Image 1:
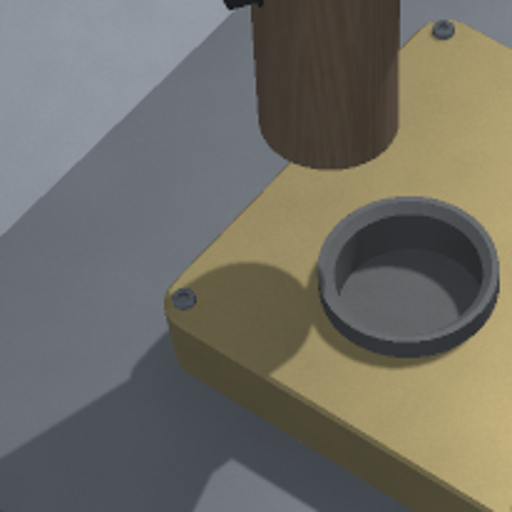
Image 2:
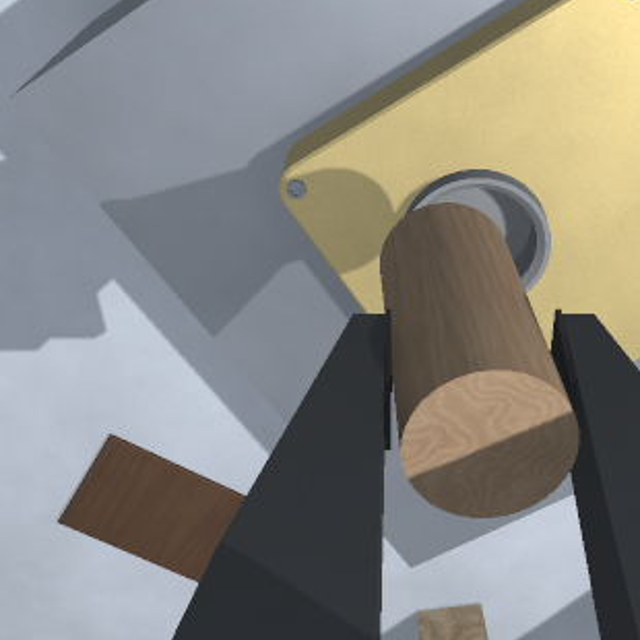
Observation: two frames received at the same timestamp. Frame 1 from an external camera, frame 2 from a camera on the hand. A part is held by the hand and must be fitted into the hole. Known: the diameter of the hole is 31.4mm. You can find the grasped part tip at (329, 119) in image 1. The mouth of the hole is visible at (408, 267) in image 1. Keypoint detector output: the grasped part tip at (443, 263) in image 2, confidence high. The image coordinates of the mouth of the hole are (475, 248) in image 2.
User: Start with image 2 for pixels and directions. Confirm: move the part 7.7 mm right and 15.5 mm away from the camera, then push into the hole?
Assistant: No. Swing the part's rear end 4° left and 2° away from the camera, pivoting on its leading end. Then make that move, and slide it straight in.
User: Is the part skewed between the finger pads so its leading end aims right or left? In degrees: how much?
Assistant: Left, 4°
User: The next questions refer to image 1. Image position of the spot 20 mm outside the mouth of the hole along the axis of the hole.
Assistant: (404, 207)
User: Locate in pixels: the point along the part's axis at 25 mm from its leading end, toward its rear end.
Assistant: (325, 23)
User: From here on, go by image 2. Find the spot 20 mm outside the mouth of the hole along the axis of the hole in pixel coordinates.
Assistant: (481, 286)
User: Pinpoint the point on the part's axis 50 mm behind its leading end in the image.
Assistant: (474, 385)
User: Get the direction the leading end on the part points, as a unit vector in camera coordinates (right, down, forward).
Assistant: [-0.07, -0.47, 0.88]
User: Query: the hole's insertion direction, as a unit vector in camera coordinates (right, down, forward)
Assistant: [0.00, -0.51, 0.86]
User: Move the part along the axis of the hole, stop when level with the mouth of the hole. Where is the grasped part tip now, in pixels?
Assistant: (439, 195)
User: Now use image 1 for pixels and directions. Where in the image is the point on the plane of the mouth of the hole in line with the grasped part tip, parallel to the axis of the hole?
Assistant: (341, 230)
